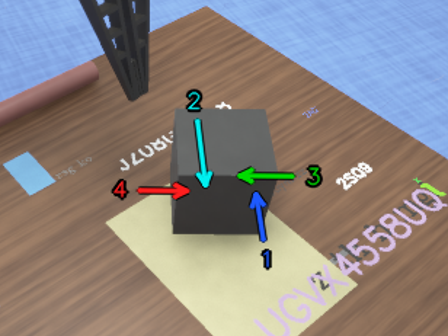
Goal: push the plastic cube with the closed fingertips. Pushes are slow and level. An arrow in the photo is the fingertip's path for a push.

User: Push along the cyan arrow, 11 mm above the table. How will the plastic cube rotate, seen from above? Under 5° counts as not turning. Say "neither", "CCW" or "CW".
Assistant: CCW
